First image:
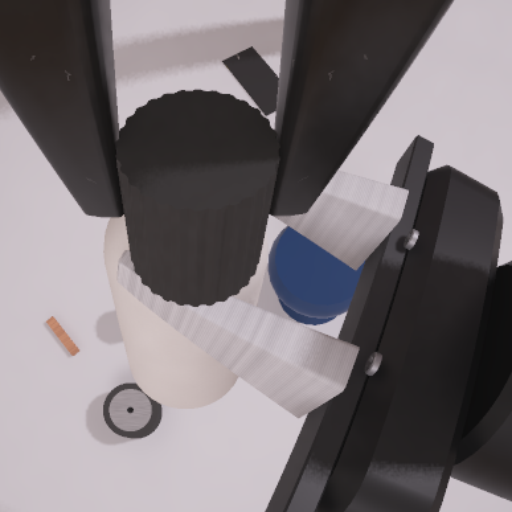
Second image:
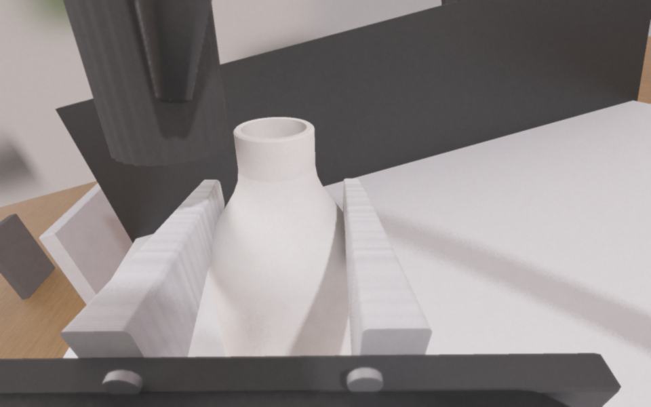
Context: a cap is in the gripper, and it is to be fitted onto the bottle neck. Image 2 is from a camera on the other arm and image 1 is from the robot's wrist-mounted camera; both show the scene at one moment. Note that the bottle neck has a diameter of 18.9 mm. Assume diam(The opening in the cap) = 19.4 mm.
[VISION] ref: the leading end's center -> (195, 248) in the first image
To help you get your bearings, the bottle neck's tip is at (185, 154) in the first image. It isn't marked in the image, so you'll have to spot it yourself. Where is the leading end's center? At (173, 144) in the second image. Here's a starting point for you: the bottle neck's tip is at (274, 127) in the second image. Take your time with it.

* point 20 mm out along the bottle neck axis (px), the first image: (185, 79)
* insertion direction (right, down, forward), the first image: [-0.01, 0.61, 0.79]
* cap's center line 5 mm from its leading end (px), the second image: (168, 120)
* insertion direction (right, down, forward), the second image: [0.01, 0.88, 0.48]
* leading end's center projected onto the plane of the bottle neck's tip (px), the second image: (173, 145)
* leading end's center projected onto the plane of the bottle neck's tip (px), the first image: (195, 249)
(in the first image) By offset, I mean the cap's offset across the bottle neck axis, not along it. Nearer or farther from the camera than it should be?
nearer
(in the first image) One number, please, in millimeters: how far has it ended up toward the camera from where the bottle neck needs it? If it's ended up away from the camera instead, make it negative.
+23 mm
